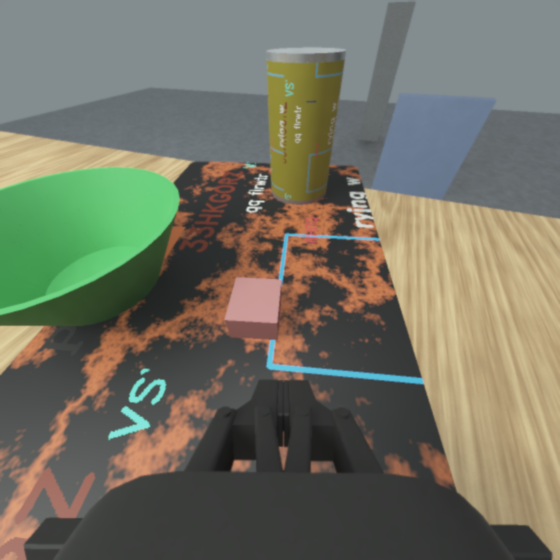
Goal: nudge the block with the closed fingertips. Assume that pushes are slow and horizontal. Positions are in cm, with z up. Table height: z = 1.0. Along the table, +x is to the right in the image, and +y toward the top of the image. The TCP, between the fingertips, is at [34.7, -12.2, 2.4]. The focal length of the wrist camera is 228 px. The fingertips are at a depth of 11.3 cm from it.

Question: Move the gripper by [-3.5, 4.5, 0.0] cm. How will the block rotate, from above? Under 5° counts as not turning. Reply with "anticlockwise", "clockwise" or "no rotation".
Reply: clockwise

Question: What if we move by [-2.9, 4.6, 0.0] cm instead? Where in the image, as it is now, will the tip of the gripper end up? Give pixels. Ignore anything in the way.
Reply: [237, 315]

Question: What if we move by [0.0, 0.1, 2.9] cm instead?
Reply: [283, 369]

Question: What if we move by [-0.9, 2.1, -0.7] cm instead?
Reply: [268, 357]
